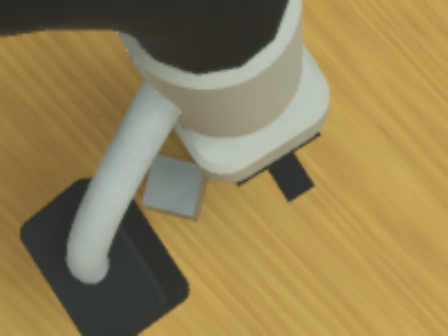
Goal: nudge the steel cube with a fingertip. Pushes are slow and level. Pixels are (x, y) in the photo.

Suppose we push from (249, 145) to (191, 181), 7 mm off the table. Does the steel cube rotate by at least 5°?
No
